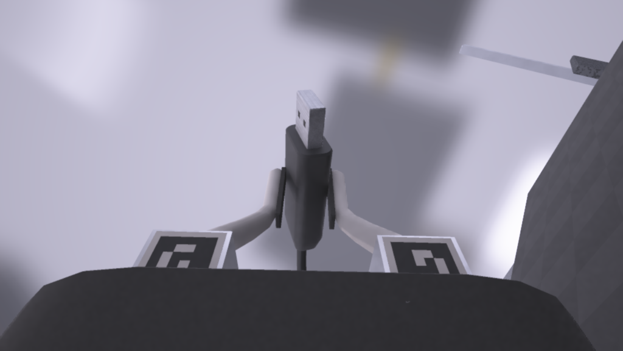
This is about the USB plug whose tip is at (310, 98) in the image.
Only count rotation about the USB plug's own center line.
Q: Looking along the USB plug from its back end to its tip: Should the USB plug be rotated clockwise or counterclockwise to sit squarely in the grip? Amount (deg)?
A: 17.9 degrees counterclockwise

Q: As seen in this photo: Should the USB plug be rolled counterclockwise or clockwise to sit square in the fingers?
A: clockwise

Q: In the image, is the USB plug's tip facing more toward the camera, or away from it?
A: toward

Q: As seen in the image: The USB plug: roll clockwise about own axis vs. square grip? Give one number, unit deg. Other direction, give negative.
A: -17.9
